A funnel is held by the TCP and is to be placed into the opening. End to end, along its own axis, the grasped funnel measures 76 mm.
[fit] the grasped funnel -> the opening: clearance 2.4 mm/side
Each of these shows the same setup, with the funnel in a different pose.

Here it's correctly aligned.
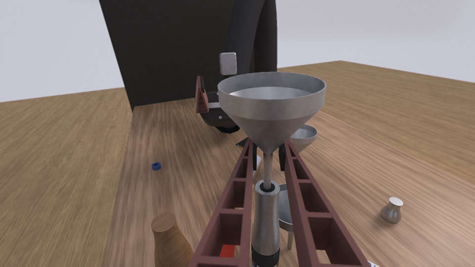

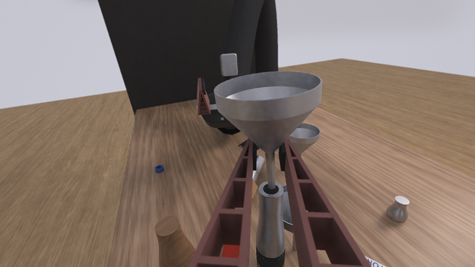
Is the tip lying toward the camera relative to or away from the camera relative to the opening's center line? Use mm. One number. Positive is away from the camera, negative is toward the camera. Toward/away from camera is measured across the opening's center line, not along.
1.8
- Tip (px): (271, 186)
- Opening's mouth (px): (270, 188)
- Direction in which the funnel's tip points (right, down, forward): [0.12, 0.88, 0.46]

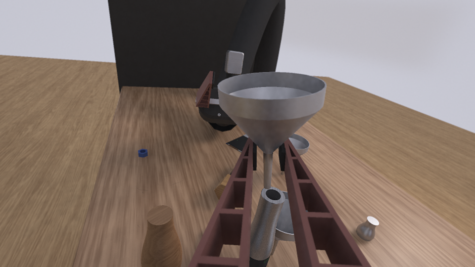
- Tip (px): (267, 186)
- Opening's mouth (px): (273, 194)
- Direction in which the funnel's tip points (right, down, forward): [0.05, 0.88, 0.47]

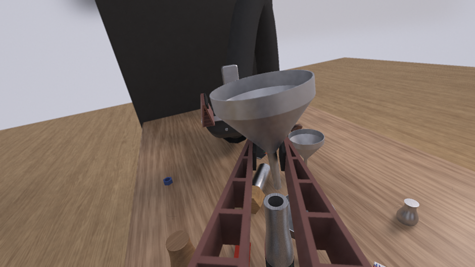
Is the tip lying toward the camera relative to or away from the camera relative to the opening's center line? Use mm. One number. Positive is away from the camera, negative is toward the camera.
1.5
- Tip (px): (277, 187)
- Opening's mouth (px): (275, 201)
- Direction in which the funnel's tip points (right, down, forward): [0.22, 0.88, 0.41]

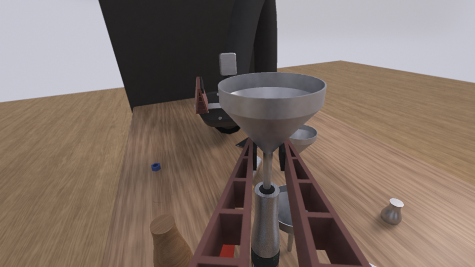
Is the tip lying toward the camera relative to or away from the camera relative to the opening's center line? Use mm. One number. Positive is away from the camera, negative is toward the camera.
1.6
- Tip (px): (266, 186)
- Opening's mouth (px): (266, 189)
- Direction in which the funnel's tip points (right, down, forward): [0.04, 0.88, 0.47]

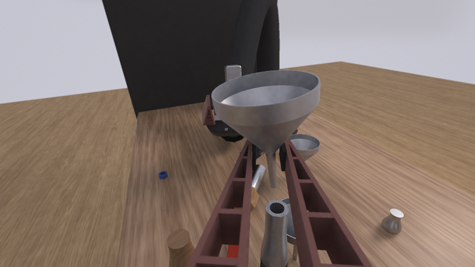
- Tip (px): (273, 185)
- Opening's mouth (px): (277, 207)
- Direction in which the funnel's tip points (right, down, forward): [0.17, 0.85, 0.50]

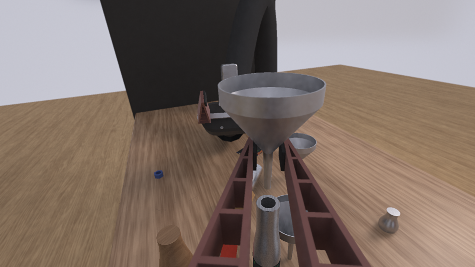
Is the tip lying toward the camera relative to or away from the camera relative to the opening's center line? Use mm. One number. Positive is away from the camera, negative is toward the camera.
-1.2
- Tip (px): (267, 187)
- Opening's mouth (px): (268, 202)
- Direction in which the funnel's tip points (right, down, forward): [0.05, 0.89, 0.46]
